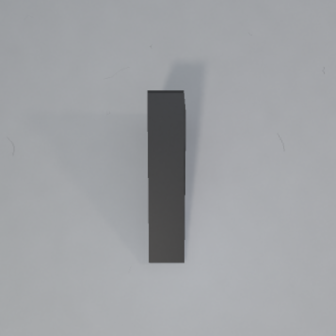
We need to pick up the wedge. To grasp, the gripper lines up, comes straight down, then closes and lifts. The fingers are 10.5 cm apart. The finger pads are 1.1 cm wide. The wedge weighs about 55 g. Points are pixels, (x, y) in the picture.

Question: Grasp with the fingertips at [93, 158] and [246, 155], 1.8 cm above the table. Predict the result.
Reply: It's held firmly, and lifts cleanly.
